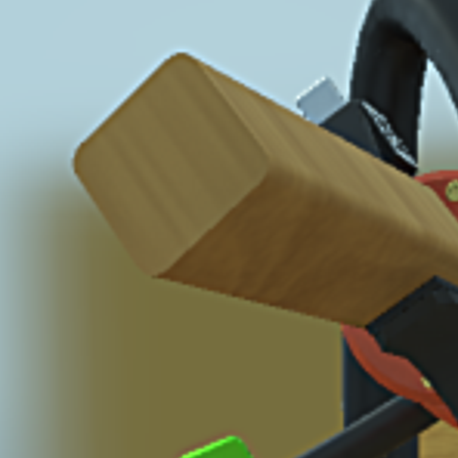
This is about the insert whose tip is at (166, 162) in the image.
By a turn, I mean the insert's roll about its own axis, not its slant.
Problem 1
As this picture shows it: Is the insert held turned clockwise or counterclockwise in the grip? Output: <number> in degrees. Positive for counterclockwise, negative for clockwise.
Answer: 5
